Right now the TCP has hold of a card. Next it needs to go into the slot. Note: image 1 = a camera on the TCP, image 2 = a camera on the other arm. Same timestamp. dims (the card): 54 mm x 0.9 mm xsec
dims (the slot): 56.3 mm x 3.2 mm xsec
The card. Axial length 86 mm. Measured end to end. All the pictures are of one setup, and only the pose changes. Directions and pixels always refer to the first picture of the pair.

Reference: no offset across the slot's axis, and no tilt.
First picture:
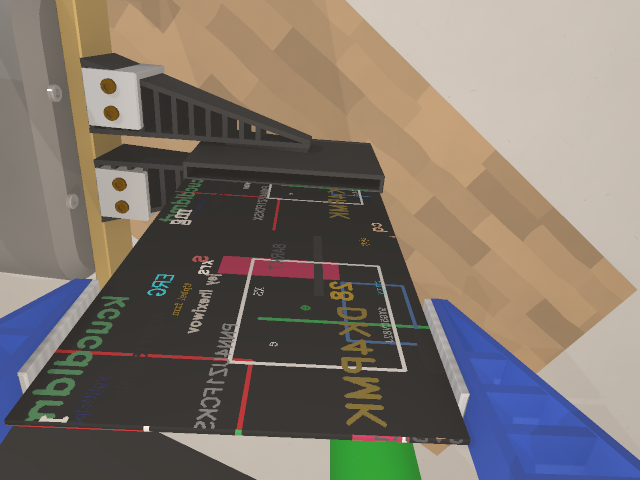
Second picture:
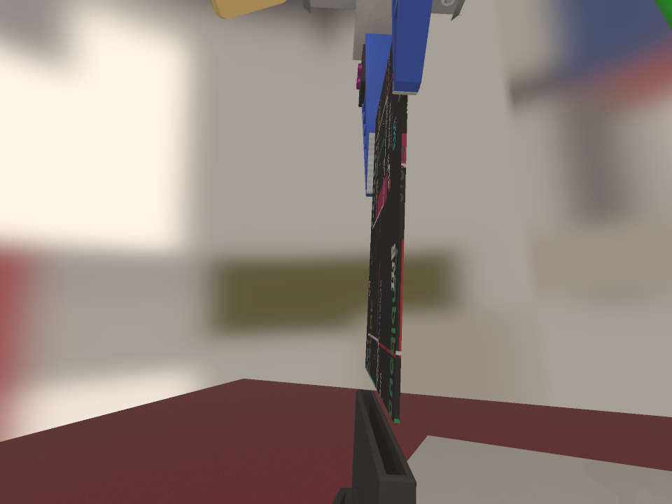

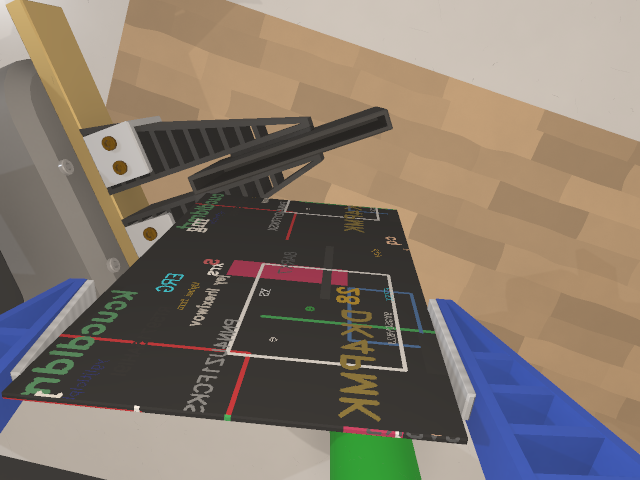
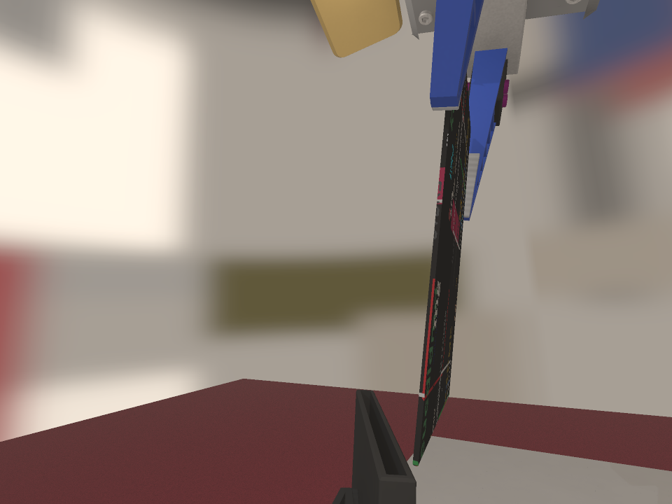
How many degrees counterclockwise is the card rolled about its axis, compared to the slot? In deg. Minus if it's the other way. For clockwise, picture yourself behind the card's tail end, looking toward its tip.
-23.1
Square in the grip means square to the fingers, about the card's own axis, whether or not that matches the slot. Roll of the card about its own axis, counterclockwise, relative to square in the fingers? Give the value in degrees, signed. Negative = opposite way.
0.0
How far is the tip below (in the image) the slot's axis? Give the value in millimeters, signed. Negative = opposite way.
14
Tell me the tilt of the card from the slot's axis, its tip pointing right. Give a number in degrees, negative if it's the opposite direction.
1.0
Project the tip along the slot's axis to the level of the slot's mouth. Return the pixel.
x=301, y=202
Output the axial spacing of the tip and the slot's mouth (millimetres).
1 mm

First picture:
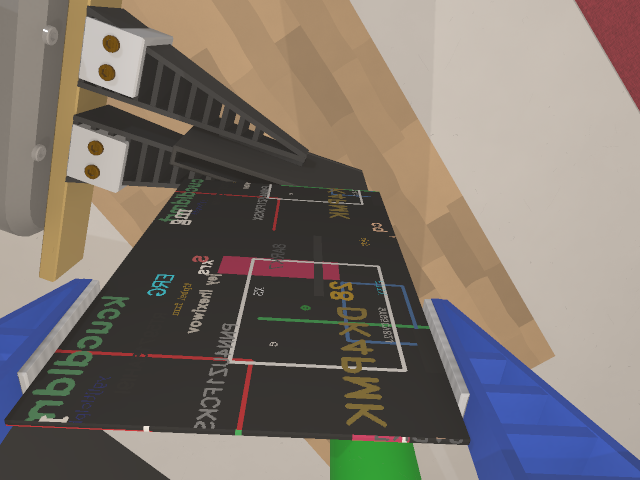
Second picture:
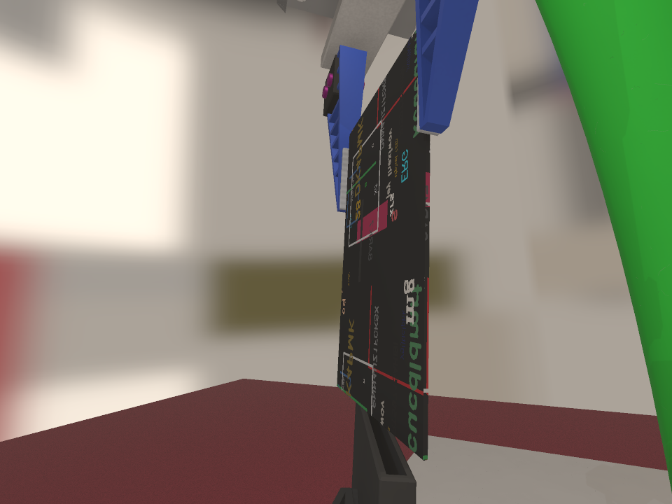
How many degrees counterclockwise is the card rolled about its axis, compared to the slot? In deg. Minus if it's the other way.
15.1
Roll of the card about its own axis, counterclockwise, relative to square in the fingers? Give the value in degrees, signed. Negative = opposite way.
0.0
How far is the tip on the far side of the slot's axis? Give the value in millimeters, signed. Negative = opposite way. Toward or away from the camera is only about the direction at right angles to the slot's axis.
-1
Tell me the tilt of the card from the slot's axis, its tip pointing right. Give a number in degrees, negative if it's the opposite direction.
0.1
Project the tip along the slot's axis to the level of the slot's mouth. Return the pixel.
x=283, y=185
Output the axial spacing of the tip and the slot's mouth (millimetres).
1 mm

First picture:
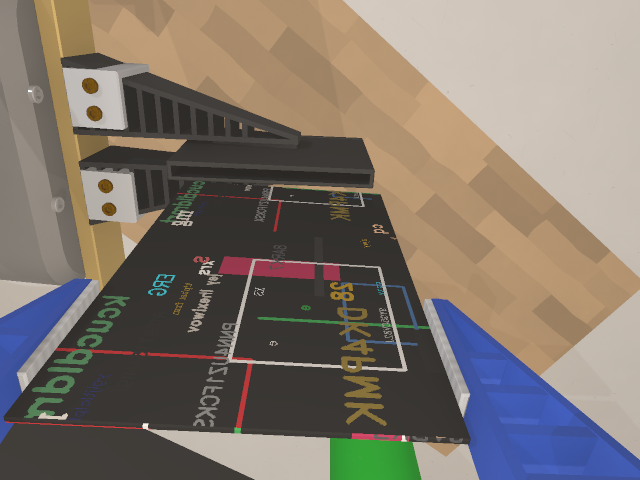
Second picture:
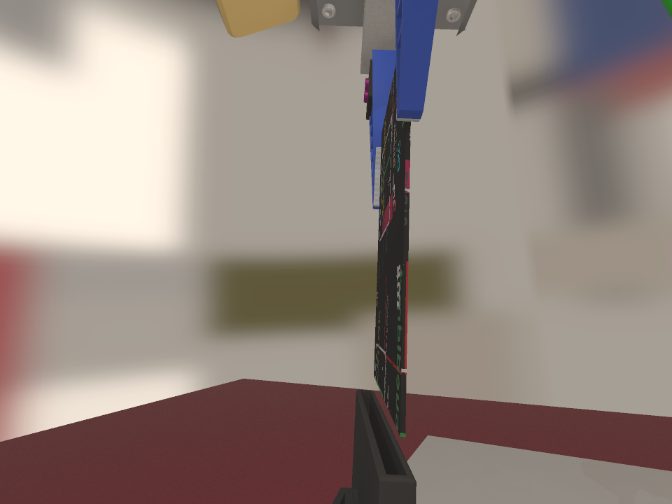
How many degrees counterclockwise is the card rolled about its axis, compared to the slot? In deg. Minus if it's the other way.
-1.5
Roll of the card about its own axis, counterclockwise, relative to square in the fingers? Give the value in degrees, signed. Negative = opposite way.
0.0
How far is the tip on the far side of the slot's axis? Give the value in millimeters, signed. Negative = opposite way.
2
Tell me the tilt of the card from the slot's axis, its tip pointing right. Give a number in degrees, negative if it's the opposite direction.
0.3
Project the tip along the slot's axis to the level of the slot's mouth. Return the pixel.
x=285, y=184
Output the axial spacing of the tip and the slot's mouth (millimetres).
4 mm

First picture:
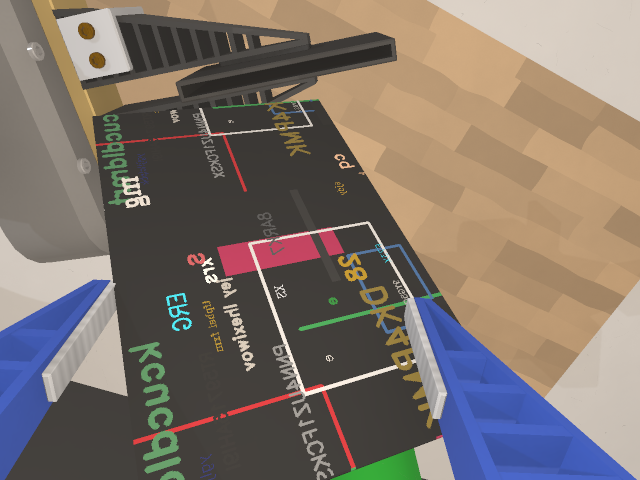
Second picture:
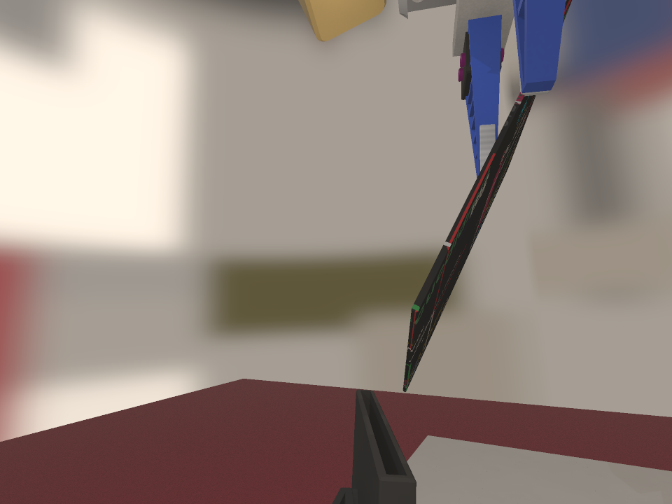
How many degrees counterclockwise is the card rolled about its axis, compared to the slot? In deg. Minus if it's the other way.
-14.9
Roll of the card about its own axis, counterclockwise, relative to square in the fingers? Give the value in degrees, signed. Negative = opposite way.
-4.6
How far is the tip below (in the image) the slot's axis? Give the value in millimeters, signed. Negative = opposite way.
7
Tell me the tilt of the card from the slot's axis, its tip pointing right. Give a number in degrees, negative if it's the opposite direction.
-19.9
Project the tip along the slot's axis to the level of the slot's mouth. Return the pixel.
x=224, y=97
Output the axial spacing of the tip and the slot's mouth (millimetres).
15 mm

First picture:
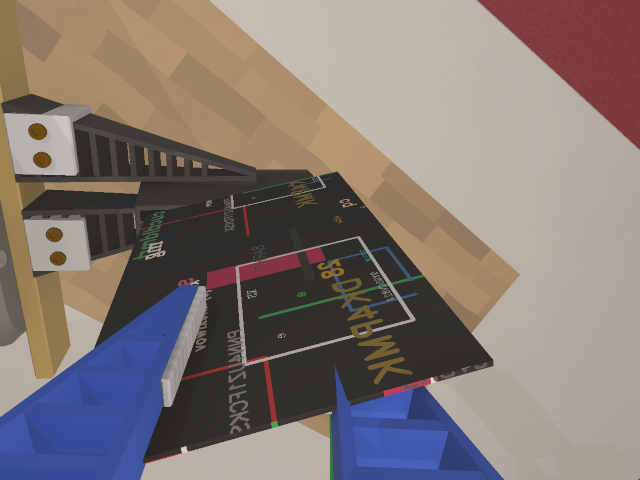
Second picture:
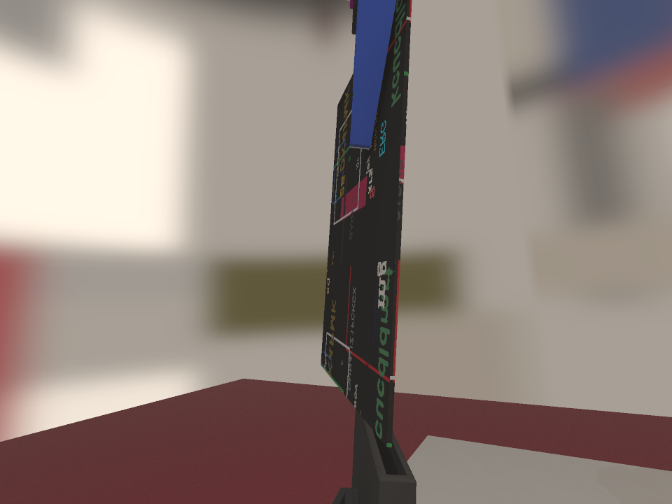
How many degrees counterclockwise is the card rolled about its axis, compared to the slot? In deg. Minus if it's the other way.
14.1
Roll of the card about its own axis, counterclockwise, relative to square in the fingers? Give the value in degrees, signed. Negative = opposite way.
14.4
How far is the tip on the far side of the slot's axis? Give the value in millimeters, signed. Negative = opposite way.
-7
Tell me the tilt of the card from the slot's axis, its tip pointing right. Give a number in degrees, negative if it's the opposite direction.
4.2
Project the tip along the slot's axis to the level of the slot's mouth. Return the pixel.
x=241, y=188
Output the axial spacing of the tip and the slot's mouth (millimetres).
5 mm
